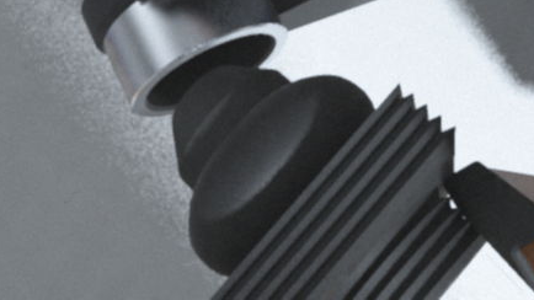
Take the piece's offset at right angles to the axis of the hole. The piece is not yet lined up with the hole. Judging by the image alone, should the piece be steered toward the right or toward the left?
Toward the right
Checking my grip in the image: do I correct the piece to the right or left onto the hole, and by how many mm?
Right, 4 mm
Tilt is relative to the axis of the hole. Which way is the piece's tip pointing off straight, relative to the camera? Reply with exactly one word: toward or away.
away
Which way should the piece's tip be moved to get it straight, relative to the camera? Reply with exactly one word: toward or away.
toward
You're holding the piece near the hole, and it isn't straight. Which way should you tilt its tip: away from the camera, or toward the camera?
toward
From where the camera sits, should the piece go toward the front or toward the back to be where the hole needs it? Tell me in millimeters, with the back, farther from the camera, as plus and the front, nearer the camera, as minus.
+9 mm
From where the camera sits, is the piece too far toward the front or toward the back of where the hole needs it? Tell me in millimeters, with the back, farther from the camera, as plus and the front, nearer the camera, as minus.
-9 mm
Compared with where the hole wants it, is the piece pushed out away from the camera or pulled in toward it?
Pulled in
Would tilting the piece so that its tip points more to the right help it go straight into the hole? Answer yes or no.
yes
